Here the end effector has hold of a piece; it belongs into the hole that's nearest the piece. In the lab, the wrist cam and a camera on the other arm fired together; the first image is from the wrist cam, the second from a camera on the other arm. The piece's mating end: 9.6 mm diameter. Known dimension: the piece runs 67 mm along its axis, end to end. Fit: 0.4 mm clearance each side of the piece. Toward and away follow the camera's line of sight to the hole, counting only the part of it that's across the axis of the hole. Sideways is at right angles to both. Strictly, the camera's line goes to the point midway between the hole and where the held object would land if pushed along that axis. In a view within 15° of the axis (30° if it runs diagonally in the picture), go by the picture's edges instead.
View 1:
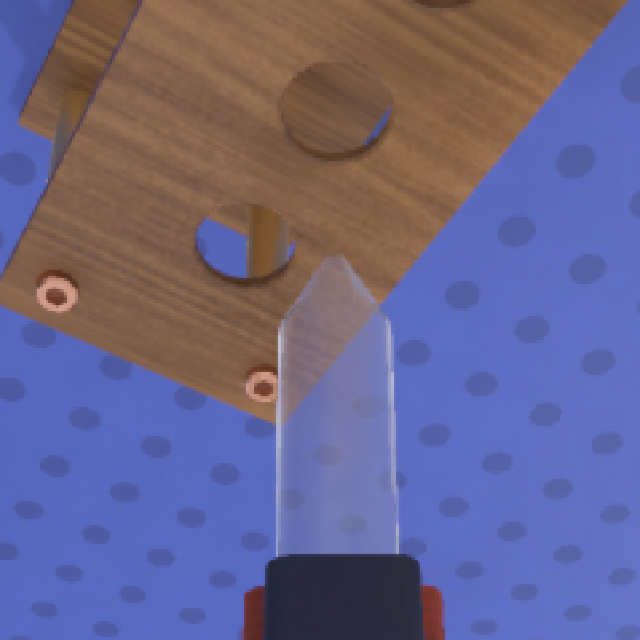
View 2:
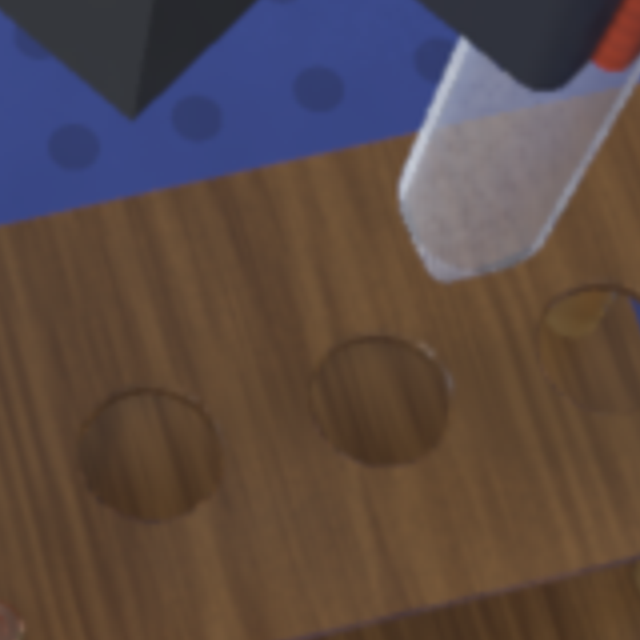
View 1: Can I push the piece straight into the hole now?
Yes. It's lined up and straight, so slide it straight in.
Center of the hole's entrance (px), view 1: (336, 114)
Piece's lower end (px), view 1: (334, 266)
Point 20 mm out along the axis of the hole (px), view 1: (337, 260)
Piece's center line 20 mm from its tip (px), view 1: (336, 437)
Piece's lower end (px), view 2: (445, 264)
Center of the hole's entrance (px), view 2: (382, 398)
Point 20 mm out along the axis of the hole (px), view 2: (443, 275)
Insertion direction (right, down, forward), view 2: [-0.02, 0.25, 0.97]
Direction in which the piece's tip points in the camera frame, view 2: [-0.02, 0.24, 0.97]
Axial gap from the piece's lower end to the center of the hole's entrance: 21.0 mm
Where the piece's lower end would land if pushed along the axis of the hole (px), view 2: (380, 394)
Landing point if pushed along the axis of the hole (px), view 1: (333, 112)
